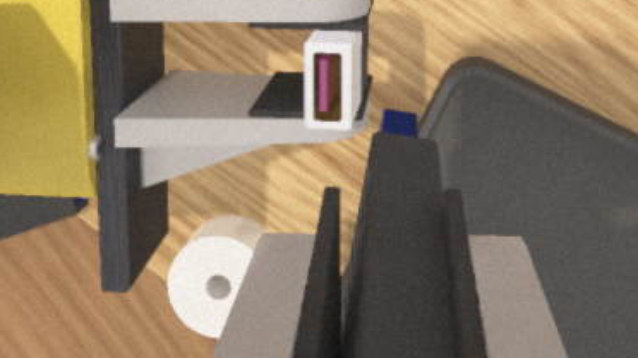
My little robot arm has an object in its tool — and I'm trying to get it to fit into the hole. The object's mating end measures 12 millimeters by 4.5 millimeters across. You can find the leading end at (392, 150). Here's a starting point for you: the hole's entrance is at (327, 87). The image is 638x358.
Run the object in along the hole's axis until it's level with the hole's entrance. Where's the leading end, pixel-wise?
(407, 78)
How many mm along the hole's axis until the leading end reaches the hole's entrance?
28.1 mm
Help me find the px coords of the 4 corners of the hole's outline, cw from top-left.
(313, 52), (342, 53), (341, 122), (312, 120)
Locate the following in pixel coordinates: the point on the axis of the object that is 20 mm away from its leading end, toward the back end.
(391, 250)
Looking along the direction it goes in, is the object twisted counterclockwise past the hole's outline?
No.
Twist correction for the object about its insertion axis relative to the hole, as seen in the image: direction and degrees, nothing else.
counterclockwise 9°
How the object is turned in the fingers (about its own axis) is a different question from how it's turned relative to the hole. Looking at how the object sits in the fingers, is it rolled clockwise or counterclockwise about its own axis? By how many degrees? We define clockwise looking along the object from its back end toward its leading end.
clockwise, 9°
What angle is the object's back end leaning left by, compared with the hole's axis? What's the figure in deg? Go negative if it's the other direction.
-6
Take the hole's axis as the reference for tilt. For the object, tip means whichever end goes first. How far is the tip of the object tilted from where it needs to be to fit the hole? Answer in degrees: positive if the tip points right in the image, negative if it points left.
-6°
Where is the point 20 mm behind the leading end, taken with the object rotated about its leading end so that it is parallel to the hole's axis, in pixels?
(375, 237)
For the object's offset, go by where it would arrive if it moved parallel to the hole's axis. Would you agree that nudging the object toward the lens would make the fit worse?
Yes
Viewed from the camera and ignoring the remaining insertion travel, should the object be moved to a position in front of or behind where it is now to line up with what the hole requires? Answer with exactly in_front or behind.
behind
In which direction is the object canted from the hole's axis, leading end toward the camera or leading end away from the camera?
toward
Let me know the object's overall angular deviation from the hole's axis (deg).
6°
